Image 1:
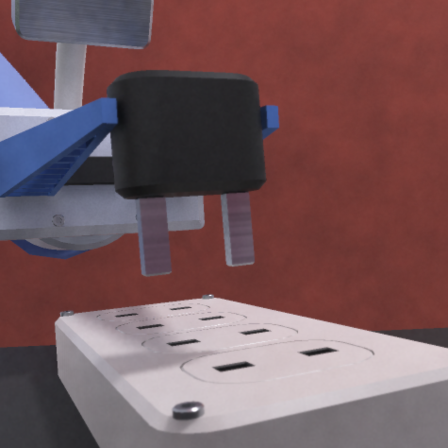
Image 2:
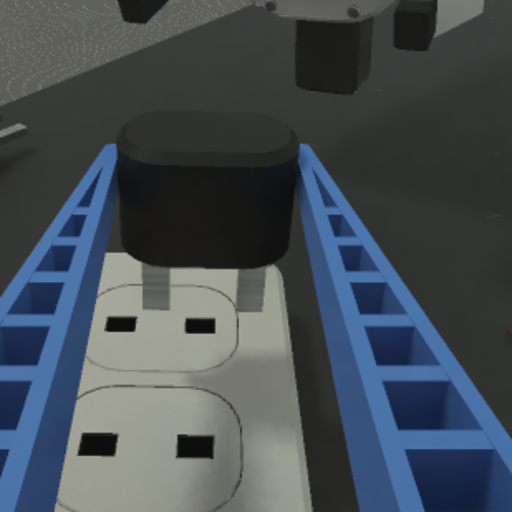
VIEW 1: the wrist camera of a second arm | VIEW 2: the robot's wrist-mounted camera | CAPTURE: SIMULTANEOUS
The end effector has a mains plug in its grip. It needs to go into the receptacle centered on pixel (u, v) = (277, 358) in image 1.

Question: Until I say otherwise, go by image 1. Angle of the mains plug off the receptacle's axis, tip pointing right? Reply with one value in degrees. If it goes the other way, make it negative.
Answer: 1
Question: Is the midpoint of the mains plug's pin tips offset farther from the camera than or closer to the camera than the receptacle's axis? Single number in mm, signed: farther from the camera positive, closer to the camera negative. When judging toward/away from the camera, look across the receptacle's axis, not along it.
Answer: 11.1
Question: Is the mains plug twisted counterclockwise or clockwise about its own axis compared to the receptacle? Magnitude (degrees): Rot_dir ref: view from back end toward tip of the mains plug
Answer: 1° counterclockwise
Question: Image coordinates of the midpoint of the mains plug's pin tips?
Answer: (200, 269)
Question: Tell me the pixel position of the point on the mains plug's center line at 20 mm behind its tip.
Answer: (193, 189)
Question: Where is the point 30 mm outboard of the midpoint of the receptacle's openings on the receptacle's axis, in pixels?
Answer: (268, 230)
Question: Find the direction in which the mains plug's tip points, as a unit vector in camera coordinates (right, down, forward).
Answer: [0.08, 1.00, 0.00]
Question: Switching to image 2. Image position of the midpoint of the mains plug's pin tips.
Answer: (202, 306)
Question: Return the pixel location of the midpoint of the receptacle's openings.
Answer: (160, 324)
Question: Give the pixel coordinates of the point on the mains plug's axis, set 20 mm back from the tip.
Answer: (204, 239)
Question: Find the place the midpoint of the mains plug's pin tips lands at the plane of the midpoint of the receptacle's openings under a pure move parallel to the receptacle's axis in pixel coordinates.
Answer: (202, 370)
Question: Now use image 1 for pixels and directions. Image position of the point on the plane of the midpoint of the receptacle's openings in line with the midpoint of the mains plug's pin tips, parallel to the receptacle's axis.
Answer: (206, 355)
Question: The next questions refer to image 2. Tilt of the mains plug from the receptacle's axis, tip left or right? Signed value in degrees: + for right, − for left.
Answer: -1
